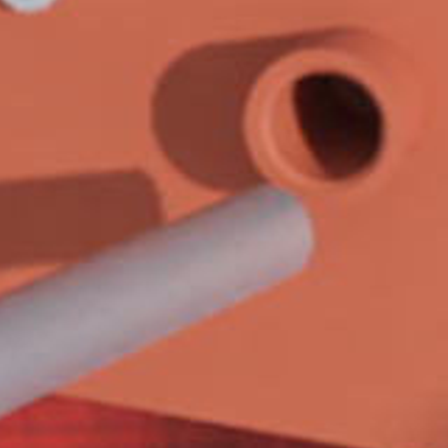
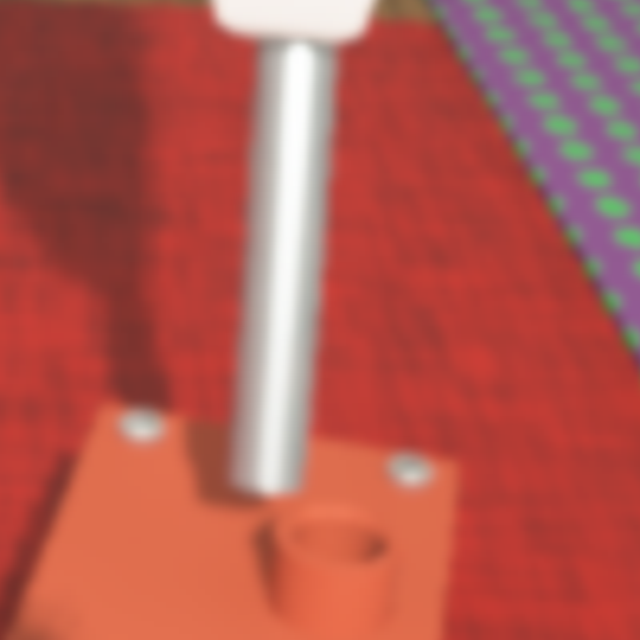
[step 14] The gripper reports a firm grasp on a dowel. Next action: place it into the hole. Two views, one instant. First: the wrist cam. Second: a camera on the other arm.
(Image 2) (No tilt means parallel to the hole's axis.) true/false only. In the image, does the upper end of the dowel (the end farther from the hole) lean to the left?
true
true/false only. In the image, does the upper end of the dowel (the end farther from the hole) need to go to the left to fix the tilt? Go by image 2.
false
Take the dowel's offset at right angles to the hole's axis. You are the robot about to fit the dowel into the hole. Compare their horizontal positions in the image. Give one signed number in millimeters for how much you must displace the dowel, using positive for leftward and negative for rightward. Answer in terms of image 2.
-7.9 mm
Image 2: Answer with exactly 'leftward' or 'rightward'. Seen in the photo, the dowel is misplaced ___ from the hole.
leftward
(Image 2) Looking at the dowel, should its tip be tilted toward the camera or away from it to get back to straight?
away
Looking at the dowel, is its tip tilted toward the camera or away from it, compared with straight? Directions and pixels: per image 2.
toward
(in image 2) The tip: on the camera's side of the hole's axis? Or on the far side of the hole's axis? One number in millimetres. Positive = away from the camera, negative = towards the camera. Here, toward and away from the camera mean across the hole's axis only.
3.0
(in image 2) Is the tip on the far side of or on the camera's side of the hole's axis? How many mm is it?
far side, 3.0 mm
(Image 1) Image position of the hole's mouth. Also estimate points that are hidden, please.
(324,128)
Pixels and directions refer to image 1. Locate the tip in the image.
(271,231)
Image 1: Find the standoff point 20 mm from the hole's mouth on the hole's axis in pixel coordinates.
(254,201)
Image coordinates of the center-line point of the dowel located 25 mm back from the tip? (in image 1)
(60,326)
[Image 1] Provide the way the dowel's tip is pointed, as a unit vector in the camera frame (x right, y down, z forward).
[0.46, -0.23, 0.86]
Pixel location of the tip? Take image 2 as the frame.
(264,484)
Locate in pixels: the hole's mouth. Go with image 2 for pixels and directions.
(339,535)
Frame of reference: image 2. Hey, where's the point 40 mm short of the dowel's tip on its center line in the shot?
(294,74)
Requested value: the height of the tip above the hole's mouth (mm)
2.8 mm
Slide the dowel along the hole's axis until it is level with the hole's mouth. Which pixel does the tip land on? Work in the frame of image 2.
(261,508)
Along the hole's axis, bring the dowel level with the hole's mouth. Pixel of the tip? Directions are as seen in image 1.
(281,220)
